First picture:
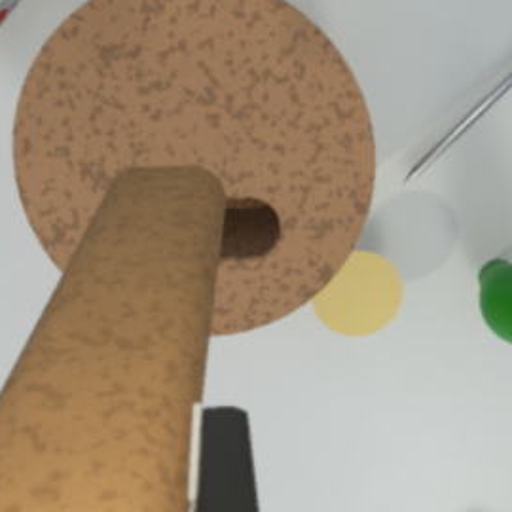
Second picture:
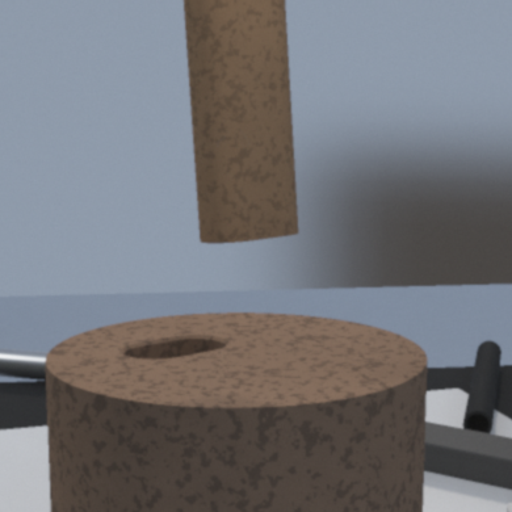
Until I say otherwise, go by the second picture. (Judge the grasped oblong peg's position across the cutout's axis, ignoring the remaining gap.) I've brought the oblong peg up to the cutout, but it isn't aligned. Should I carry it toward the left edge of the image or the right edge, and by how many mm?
The left edge, 21.9 mm

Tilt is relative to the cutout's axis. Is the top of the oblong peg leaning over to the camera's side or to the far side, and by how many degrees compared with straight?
To the far side, 4 degrees.

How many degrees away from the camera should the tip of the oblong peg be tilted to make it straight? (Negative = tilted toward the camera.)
4°

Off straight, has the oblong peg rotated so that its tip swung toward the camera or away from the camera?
Toward the camera

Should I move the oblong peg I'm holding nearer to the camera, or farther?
I should move it farther.

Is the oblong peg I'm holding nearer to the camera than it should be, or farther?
It's nearer than it should be.

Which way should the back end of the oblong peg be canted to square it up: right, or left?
It should be canted right.

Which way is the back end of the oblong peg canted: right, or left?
It's canted left.

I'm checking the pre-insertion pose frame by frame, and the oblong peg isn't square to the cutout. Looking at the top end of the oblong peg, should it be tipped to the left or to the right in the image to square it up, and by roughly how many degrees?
To the right, about 3°
